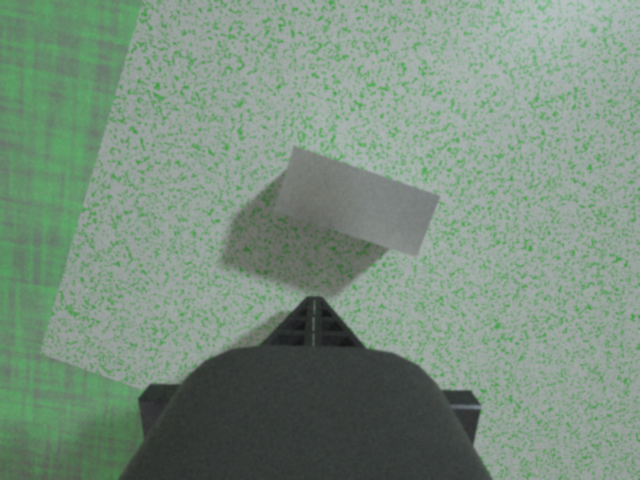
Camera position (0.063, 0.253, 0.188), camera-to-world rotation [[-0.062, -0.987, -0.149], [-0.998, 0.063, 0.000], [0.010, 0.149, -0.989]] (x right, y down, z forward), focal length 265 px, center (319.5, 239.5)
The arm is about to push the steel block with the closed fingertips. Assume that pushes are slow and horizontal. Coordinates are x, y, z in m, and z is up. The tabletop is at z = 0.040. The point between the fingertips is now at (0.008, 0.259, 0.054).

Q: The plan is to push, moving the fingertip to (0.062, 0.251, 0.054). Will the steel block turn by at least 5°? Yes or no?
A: Yes
